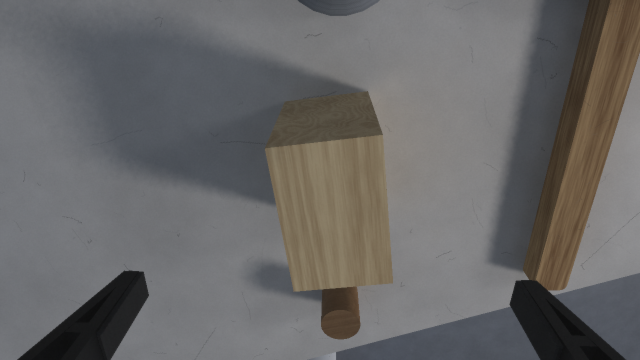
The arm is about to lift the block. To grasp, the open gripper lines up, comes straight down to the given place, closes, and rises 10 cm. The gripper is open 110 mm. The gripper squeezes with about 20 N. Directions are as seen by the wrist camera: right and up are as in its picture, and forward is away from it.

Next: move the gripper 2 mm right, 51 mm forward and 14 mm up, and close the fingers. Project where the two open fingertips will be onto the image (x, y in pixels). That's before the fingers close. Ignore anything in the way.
(201, 219) and (459, 224)

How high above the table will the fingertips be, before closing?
74 mm

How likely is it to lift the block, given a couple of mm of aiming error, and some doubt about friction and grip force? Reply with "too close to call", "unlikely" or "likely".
too close to call
